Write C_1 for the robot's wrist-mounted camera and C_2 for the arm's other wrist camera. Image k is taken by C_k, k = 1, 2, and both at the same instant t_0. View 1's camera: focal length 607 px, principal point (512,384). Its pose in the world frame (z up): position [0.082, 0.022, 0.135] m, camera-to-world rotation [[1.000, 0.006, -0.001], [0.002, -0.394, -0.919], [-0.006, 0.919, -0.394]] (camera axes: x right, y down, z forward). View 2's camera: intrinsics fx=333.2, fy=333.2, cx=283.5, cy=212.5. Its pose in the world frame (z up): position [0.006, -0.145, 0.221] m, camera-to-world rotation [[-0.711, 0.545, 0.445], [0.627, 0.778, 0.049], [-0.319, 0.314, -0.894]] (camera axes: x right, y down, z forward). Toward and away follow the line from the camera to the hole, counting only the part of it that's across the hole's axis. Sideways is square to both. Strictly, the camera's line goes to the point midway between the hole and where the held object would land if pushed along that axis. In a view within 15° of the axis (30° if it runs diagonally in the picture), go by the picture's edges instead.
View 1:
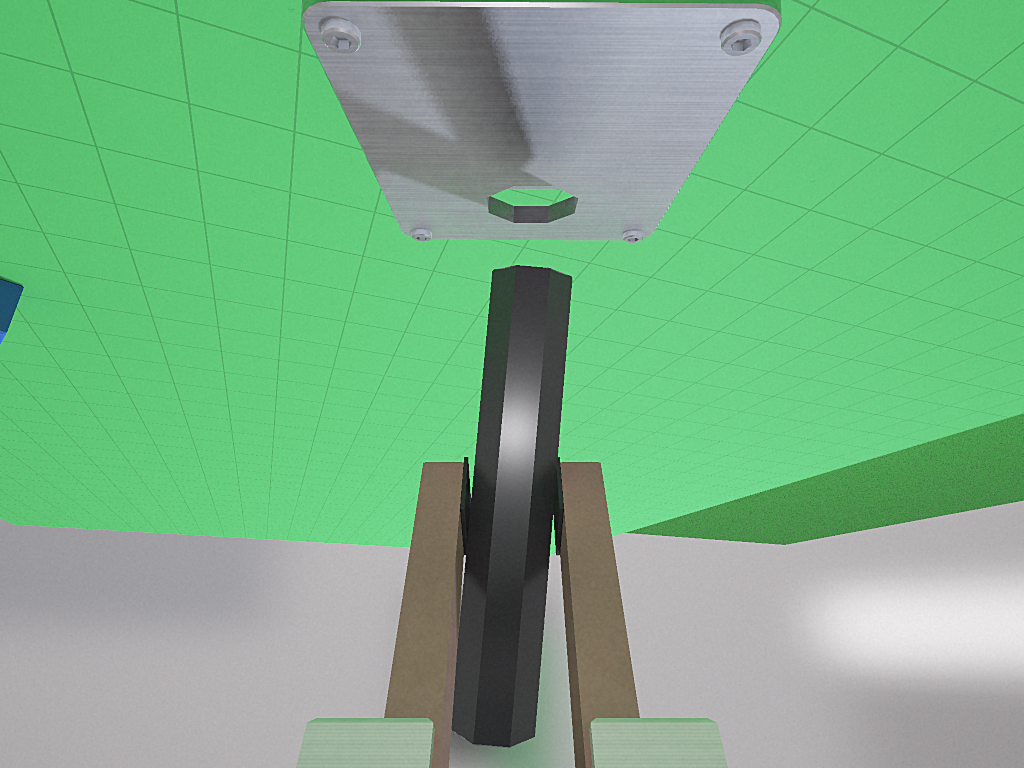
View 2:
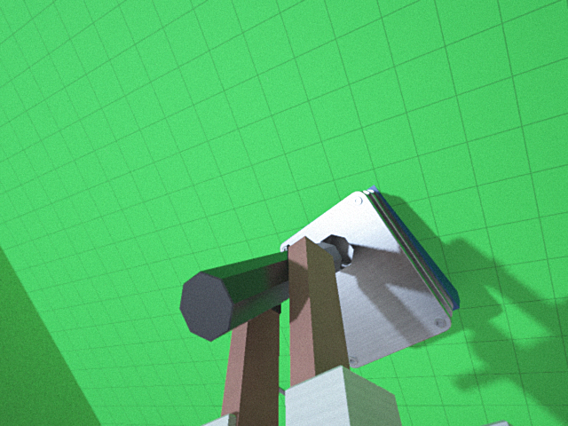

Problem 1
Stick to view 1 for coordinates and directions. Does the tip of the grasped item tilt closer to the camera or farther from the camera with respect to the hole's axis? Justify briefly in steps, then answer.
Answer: If it were straight, the grasped item would be seen about 73° from end-on
It's seen about 75° from end-on
Its rear end leans 75 - 73 = 2° farther from the camera, so its tip points closer to the camera
So: Closer
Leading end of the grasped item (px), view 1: (532,276)
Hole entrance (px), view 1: (532,205)
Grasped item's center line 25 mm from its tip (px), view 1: (522,380)
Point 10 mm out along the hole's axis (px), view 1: (532,245)
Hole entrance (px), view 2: (335,252)
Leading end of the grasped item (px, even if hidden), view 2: (324,259)
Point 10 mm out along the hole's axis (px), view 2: (329,255)
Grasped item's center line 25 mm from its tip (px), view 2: (308,266)
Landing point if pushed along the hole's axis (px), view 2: (336,253)
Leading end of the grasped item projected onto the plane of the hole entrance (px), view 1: (532,204)
